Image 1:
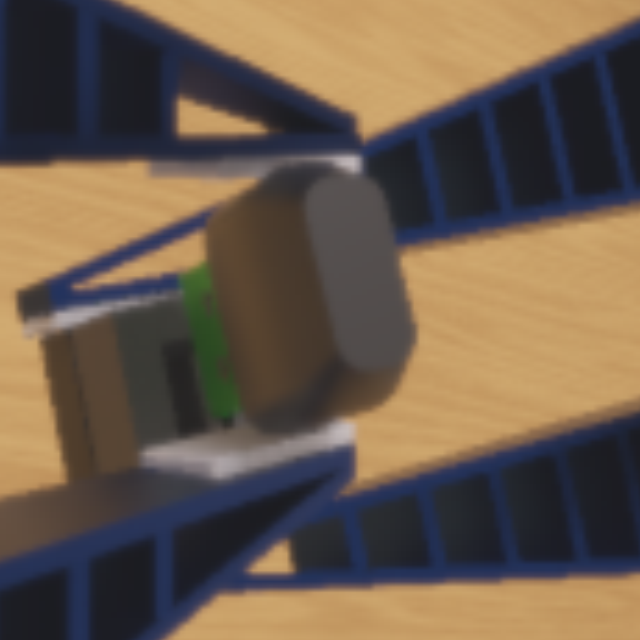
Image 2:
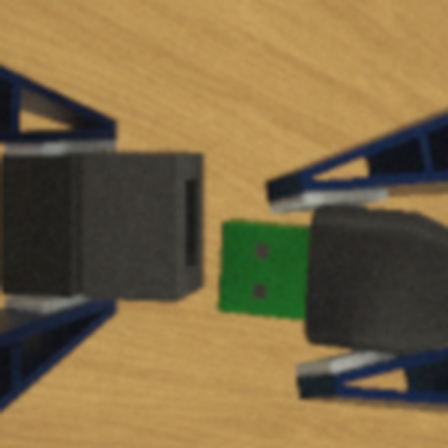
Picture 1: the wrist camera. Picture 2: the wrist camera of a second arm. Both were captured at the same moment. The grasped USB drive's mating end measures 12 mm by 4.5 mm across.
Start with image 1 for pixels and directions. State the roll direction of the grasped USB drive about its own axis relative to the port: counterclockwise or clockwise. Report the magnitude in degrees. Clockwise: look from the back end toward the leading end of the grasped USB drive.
Counterclockwise, 1°

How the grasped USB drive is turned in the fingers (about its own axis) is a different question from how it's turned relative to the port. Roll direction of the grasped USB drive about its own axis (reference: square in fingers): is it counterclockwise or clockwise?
Counterclockwise

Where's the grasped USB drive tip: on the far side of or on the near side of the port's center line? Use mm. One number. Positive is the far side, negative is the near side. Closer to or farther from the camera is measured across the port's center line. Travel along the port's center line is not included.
+1.1

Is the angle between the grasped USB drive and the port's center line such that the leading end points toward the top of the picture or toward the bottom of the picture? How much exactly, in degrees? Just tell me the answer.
Down, 3°

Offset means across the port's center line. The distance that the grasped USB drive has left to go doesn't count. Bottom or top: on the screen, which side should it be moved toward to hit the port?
bottom

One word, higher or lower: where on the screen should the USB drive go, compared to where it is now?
lower
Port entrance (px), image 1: (202, 409)
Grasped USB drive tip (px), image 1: (220, 341)
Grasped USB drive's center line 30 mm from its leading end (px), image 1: (356, 273)
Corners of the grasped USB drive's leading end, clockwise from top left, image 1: (177, 275), (230, 264), (264, 406), (210, 420)
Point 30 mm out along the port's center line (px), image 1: (337, 381)
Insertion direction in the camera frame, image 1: [-0.54, 0.21, 0.81]
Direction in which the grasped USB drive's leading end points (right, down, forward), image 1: [-0.53, 0.27, 0.80]
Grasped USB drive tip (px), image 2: (223, 264)
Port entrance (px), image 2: (190, 224)
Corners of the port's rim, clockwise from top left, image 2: (185, 179), (196, 177), (196, 267), (185, 272)
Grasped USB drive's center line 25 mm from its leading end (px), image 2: (412, 283)
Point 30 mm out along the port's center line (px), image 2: (414, 230)
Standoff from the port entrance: 4.9 mm
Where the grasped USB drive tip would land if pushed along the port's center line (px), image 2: (188, 262)
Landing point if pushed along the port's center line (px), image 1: (202, 346)
